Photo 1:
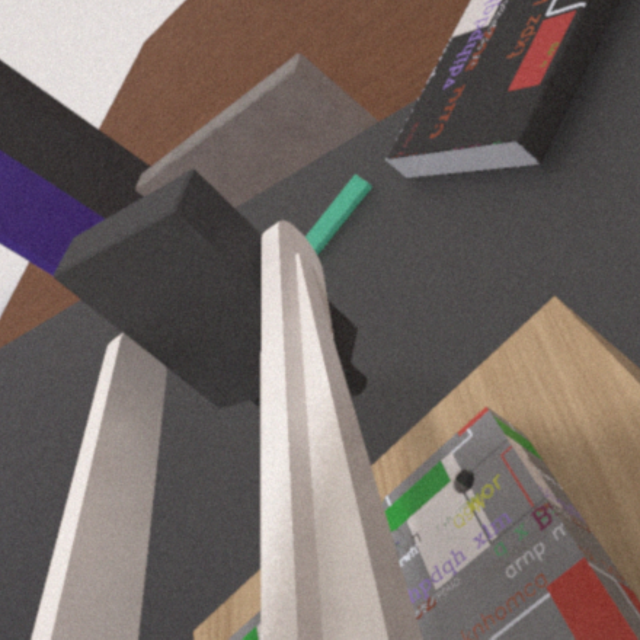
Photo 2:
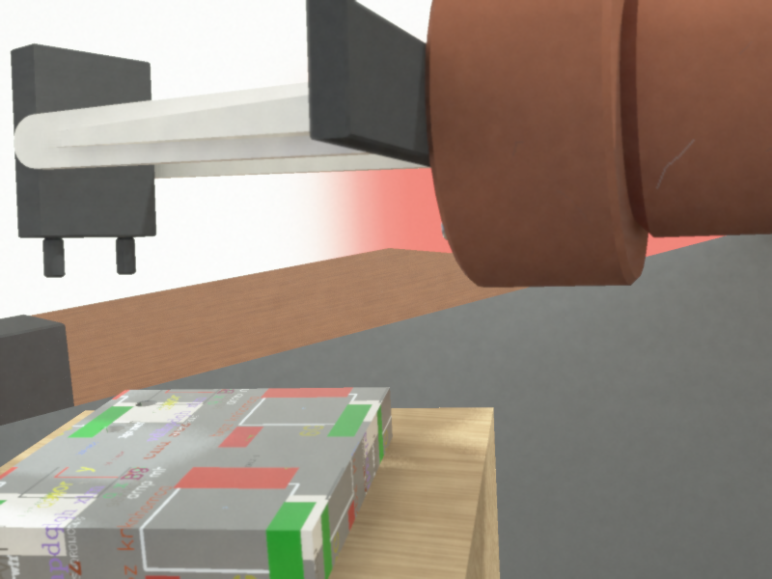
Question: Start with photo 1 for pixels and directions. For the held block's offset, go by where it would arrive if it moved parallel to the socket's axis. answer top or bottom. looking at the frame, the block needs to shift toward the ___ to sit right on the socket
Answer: bottom
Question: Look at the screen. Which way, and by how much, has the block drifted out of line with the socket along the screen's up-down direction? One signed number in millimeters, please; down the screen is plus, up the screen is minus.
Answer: -7.3 mm
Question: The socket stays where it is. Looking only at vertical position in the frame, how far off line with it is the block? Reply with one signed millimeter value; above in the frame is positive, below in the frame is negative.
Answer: +7.3 mm
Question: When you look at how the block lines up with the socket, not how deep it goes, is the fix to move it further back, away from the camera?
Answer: No
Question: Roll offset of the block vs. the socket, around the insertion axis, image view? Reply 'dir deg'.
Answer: cw 30
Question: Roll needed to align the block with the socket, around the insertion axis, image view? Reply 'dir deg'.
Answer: ccw 30
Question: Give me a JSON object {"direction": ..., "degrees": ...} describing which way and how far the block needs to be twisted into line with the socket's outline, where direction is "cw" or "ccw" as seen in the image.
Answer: {"direction": "ccw", "degrees": 30}
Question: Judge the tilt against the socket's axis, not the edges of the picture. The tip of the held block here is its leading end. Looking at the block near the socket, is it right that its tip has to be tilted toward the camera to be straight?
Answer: Yes
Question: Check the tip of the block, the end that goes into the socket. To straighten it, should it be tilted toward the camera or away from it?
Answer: Toward the camera
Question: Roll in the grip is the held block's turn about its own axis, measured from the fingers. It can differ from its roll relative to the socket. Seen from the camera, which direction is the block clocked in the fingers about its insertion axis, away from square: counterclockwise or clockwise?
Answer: clockwise
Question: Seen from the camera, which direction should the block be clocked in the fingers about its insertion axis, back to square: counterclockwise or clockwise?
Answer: counterclockwise
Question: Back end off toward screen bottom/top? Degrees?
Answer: Toward screen top, 7°
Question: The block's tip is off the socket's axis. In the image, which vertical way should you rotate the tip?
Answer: Up
